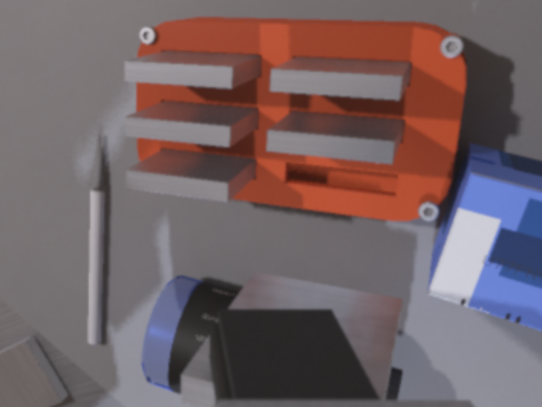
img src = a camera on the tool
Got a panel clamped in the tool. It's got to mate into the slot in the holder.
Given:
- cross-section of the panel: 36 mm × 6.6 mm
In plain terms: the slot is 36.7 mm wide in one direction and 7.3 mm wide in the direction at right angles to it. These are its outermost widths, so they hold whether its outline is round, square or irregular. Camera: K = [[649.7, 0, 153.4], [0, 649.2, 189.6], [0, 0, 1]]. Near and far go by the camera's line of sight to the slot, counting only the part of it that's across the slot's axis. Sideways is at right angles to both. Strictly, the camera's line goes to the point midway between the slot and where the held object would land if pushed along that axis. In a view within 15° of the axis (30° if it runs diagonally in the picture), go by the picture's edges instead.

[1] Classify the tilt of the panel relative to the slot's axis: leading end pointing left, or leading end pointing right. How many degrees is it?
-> 0°
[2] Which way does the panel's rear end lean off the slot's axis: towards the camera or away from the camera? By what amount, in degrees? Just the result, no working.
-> 0°
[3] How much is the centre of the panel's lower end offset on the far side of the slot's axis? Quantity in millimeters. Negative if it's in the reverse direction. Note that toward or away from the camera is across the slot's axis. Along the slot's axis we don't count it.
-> +7
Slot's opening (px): (339, 178)
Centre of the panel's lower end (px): (324, 296)
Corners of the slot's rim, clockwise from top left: (286, 162), (398, 174), (395, 196), (285, 182)
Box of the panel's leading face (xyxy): [253, 271, 402, 323]
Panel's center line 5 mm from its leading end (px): (320, 305)
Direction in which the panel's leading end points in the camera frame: [0.41, -0.28, 0.87]
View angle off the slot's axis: 18°
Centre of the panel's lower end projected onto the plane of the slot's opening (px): (361, 212)
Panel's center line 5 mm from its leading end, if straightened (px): (320, 305)
